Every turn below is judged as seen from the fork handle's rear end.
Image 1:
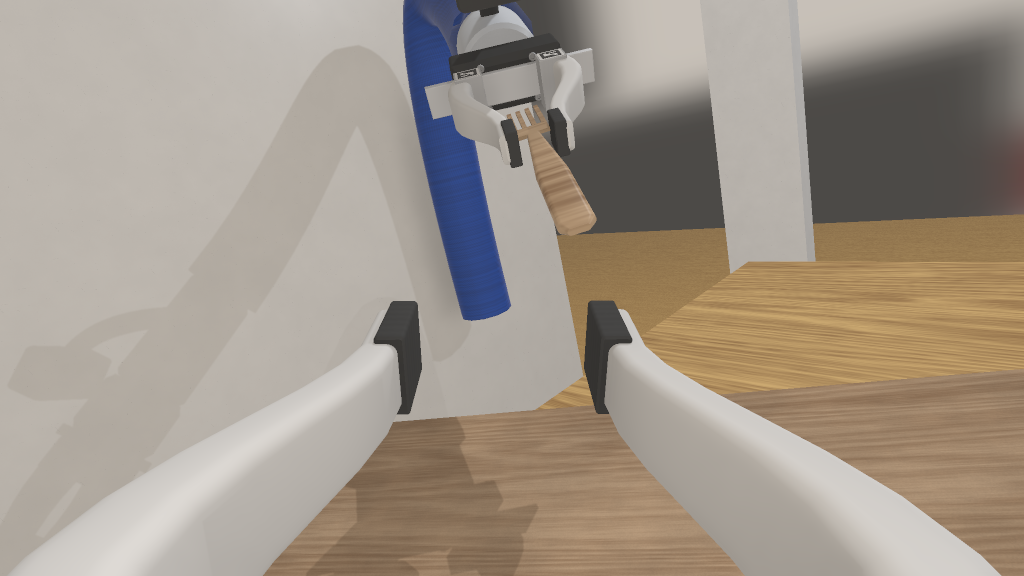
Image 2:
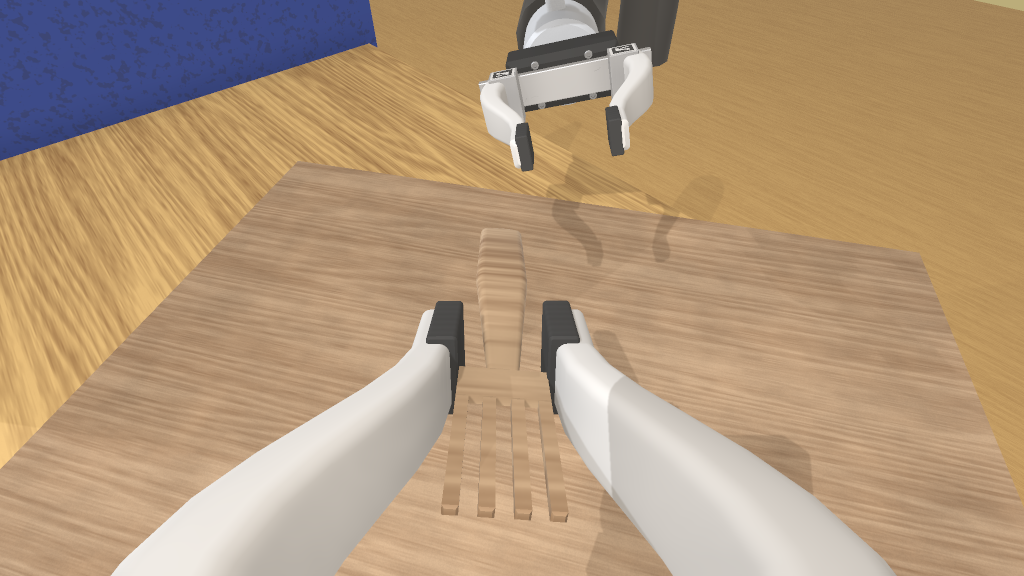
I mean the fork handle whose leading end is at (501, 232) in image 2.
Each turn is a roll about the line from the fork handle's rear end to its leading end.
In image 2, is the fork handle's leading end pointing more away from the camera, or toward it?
Away

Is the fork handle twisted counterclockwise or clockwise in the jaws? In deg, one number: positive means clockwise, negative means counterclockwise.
5
